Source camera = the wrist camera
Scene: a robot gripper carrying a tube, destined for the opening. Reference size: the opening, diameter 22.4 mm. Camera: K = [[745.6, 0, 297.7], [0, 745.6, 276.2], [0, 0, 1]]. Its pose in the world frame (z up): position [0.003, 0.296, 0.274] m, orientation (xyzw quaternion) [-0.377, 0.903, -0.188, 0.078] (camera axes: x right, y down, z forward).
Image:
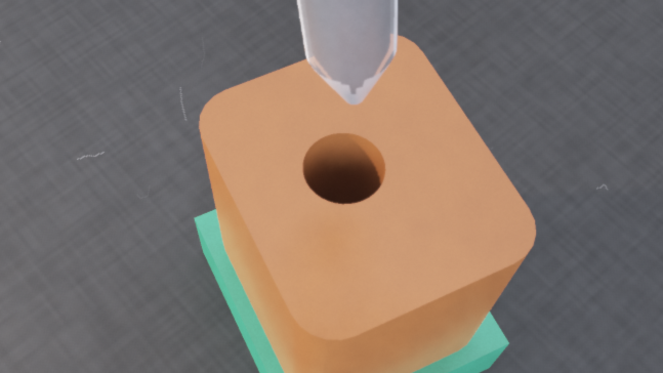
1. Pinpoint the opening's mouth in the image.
x=344, y=167
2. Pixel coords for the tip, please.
x=354, y=96
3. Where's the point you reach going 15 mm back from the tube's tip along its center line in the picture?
x=351, y=52
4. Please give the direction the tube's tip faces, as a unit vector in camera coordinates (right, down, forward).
[0.11, 0.39, 0.91]
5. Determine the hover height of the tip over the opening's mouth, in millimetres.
31.9
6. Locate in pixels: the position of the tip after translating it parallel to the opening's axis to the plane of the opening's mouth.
x=346, y=169
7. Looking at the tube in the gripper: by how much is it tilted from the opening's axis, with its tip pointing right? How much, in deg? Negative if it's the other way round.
6
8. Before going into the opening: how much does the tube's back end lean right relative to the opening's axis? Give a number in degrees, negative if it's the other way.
-6
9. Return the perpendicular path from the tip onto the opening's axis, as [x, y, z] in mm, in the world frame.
[0.8, 0.0, 0.0]
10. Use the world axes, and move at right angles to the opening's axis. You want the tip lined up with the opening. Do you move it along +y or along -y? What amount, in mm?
0.0 mm
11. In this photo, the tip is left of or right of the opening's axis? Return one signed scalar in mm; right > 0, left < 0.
0.6
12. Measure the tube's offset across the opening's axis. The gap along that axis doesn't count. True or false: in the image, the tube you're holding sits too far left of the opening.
False
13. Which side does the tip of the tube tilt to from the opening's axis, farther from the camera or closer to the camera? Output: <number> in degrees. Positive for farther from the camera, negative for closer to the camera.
1
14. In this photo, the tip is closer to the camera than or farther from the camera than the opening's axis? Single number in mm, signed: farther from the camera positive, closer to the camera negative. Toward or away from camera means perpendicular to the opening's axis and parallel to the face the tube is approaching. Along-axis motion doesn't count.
-0.5
